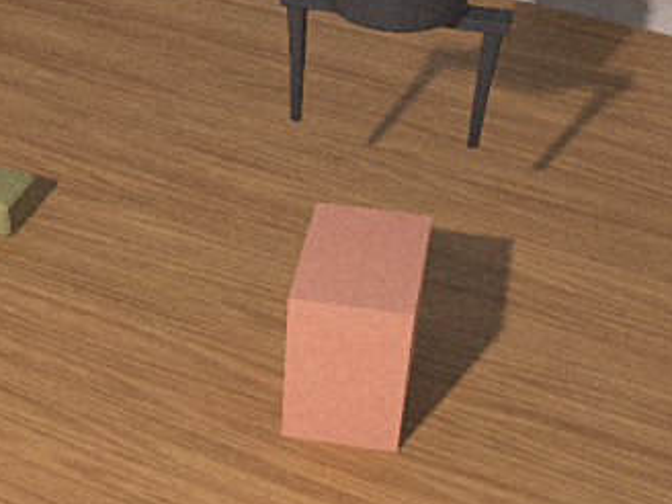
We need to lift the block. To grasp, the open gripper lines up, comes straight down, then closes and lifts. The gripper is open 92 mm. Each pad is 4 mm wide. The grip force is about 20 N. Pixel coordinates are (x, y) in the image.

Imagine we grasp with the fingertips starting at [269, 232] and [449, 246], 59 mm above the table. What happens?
The fingers miss it, and close on air.
